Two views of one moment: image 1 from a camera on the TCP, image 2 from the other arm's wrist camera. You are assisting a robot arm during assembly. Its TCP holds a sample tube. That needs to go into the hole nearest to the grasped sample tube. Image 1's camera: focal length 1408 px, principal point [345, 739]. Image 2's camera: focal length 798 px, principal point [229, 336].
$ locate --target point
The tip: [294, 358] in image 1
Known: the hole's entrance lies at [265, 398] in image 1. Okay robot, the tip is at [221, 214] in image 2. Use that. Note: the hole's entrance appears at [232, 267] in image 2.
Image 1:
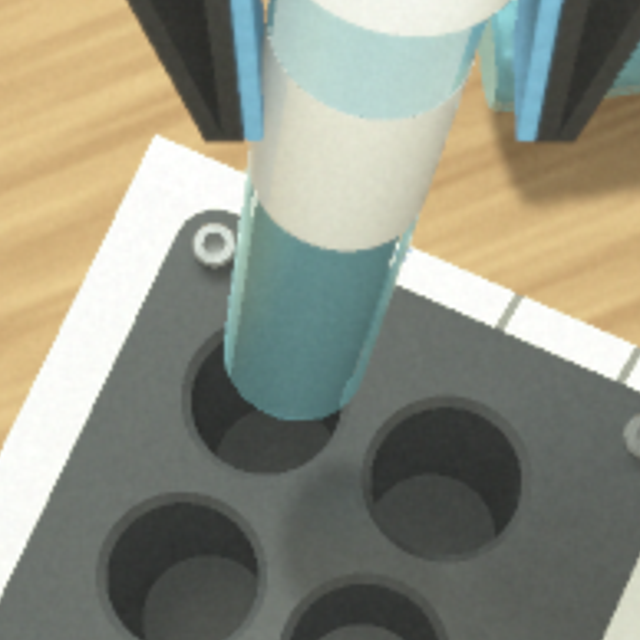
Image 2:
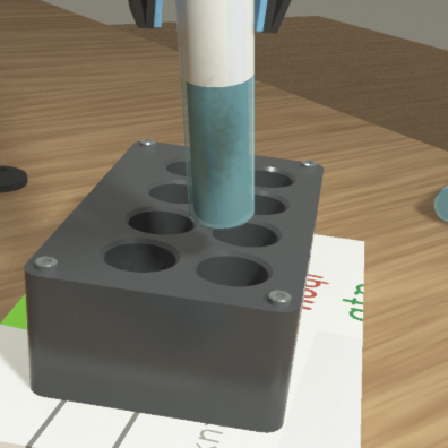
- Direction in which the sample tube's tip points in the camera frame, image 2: [0.02, 0.77, 0.64]
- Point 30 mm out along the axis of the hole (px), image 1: [249, 306]
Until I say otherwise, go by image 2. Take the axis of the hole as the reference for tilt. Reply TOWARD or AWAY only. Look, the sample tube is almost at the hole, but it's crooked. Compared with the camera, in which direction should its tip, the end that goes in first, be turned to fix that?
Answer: TOWARD
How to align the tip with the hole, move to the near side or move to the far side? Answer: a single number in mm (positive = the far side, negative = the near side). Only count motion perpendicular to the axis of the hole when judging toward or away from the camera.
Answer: 1.0
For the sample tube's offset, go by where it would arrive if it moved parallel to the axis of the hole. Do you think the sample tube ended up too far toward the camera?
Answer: Yes
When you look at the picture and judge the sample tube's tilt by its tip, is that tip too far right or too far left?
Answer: The tip is too far right.
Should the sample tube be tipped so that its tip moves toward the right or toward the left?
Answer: Its tip should move toward the left.
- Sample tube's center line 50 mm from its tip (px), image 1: [362, 70]
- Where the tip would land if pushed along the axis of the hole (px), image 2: [217, 268]
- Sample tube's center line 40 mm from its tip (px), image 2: [216, 58]
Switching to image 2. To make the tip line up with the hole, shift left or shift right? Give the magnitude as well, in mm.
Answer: Right, 4.1 mm
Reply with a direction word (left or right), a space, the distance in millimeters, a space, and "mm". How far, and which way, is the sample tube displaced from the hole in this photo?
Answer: left 4.1 mm
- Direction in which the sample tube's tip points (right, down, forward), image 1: [-0.15, 0.21, 0.97]
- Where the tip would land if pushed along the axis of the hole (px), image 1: [298, 400]
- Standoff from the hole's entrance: 15.2 mm
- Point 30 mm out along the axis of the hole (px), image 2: [243, 157]
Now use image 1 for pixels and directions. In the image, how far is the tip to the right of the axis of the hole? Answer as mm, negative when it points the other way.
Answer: 4.1
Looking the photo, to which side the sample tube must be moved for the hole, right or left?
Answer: Left
